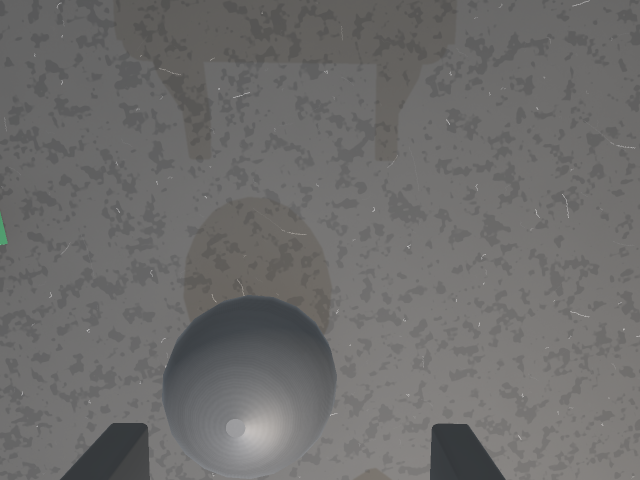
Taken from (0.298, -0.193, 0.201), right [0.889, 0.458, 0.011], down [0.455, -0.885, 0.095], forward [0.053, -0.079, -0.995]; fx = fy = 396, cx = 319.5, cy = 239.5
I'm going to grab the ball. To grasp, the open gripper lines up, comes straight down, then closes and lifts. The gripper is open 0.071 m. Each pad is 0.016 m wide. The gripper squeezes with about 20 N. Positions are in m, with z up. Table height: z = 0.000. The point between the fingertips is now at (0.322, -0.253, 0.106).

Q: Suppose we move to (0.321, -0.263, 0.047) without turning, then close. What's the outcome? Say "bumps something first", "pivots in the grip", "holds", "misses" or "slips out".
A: bumps something first

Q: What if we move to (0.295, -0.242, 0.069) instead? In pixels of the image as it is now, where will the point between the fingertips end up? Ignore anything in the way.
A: (239, 326)

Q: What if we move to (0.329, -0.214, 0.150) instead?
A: (442, 444)
